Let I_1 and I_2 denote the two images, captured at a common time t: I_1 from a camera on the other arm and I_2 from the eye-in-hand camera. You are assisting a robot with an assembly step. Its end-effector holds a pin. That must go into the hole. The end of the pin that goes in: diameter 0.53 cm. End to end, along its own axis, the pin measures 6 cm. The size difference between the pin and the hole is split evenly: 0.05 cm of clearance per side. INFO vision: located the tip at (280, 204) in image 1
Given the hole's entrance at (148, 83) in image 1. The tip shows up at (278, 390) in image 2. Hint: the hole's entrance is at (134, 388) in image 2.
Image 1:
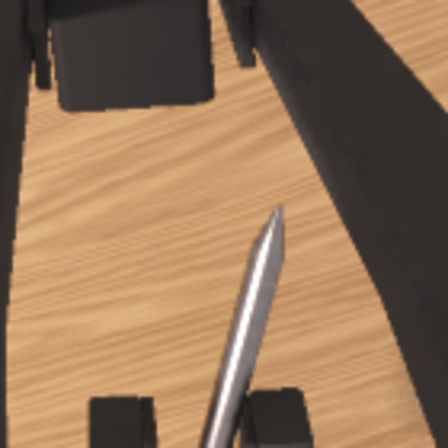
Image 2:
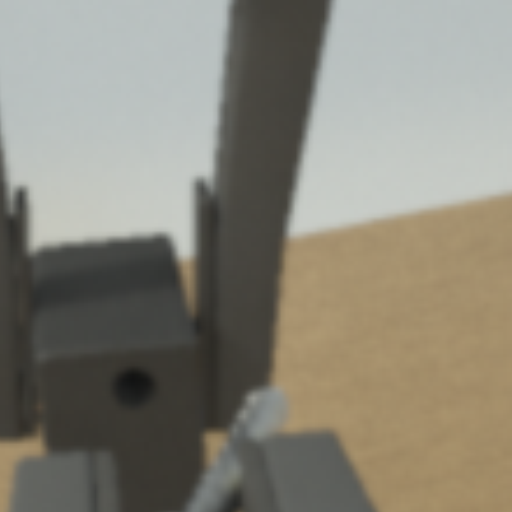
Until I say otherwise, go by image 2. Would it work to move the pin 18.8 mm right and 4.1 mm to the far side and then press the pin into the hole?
No. That move goes the wrong way. Swing the pin's back end 15 degrees right and 10 degrees to the far side, pivoting on its tip. Shift the pin 18.8 mm left and 4.1 mm to the far side. Then slide it straight in.
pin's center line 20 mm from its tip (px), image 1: (250, 315)
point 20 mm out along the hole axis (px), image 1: (158, 188)
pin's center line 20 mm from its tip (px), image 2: (251, 441)
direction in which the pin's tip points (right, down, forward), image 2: [0.31, -0.30, 0.90]
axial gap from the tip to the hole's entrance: 18.8 mm
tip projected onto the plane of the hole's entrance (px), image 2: (260, 333)
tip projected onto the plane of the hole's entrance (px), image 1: (275, 102)

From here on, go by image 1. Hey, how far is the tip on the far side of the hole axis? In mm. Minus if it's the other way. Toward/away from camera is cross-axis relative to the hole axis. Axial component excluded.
-5.5
